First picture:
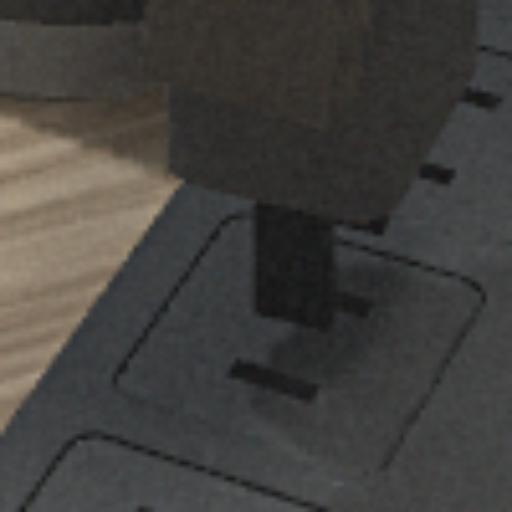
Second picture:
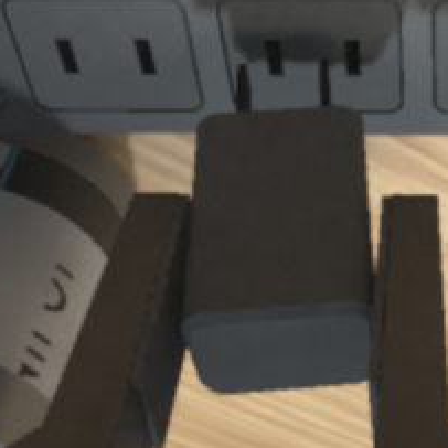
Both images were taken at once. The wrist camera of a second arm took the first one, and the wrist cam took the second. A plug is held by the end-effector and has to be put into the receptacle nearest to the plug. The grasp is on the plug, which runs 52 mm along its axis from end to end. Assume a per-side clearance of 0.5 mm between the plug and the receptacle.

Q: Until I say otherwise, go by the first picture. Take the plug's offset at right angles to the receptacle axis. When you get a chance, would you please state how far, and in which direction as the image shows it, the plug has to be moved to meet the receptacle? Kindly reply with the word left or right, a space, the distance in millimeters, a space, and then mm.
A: left 1 mm
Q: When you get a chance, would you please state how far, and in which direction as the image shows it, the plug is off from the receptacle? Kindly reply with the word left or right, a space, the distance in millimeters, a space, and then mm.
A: right 1 mm
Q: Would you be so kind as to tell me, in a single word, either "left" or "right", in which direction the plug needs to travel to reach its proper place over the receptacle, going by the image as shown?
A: left
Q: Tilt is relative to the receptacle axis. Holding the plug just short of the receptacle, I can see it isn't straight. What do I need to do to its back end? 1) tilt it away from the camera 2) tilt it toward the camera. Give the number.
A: 1
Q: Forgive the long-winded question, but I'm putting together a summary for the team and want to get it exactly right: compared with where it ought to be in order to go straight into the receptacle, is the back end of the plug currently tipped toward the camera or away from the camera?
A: Toward
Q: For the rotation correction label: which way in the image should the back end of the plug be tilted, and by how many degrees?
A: Right, 7°
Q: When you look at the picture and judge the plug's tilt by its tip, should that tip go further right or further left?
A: The tip should go further left.
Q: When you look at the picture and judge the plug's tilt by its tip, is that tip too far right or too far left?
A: The tip is too far right.
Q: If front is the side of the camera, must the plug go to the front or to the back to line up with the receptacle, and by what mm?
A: To the front, 4 mm.
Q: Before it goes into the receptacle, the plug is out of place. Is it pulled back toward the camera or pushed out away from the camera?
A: Pushed out
